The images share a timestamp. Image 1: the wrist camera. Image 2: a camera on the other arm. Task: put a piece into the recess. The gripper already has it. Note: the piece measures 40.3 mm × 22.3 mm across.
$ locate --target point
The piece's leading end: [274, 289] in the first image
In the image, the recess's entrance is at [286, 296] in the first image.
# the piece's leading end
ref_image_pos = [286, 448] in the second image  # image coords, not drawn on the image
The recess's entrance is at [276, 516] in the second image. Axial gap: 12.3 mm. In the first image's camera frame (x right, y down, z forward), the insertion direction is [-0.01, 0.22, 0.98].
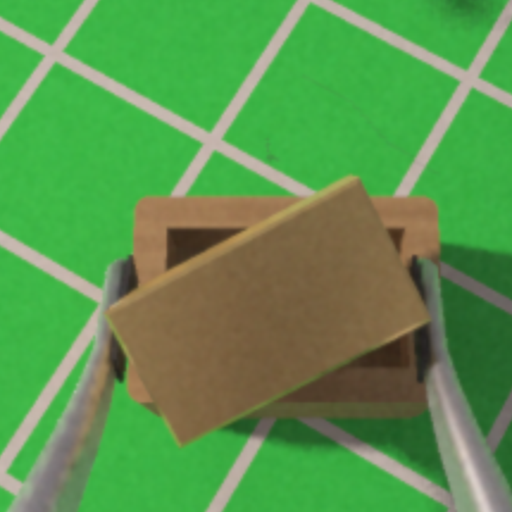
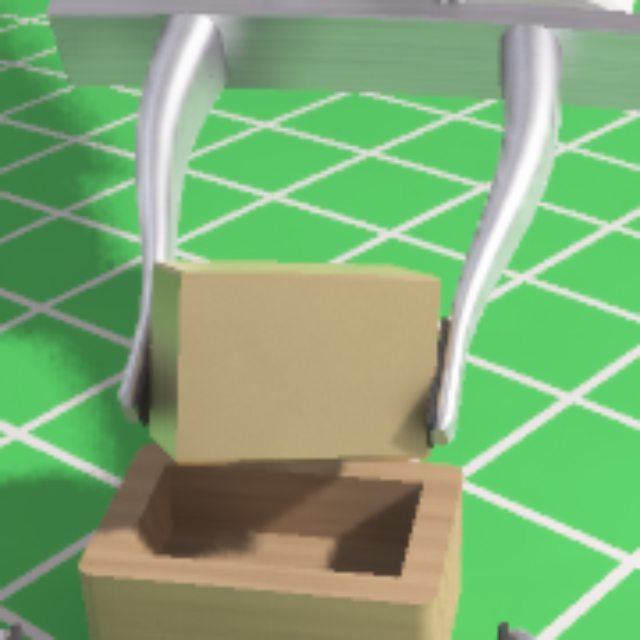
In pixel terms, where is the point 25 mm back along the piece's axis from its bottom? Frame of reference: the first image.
[268, 312]
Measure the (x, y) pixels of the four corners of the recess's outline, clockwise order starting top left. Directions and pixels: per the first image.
[167, 227], [405, 227], [409, 368], [162, 368]
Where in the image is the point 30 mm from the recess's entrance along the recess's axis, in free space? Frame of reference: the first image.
[283, 250]
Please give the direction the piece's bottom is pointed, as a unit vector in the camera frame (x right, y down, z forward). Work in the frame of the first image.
[0.00, -0.16, 0.99]
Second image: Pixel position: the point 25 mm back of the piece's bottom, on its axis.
[293, 291]
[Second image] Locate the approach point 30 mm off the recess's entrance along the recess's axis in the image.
[266, 354]
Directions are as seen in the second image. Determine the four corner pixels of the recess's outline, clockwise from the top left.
[166, 463], [424, 482], [400, 577], [122, 553]
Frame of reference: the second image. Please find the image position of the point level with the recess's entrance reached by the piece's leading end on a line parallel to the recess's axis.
[290, 511]
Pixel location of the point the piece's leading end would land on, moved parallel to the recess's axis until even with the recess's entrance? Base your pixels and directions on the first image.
[275, 305]
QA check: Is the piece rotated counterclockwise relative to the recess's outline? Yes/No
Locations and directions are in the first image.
Yes
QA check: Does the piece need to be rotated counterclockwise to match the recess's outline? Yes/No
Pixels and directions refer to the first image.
No
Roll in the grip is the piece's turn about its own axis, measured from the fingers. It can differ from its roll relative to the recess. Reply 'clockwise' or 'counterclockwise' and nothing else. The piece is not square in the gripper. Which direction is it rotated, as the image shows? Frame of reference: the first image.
counterclockwise
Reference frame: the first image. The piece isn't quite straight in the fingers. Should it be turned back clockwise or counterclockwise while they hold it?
It should be turned back clockwise, 28 degrees.
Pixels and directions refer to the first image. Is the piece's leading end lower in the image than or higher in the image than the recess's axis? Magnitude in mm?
lower, 1.7 mm
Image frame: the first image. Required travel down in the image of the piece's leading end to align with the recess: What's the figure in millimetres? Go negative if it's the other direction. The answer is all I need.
-1.7
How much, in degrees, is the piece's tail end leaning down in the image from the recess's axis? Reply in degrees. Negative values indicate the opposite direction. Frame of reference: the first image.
+22
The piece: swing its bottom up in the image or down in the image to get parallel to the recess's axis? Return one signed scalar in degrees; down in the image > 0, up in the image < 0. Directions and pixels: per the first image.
+22
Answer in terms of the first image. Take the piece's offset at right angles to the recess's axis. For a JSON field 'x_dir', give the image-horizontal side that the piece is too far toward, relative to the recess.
left
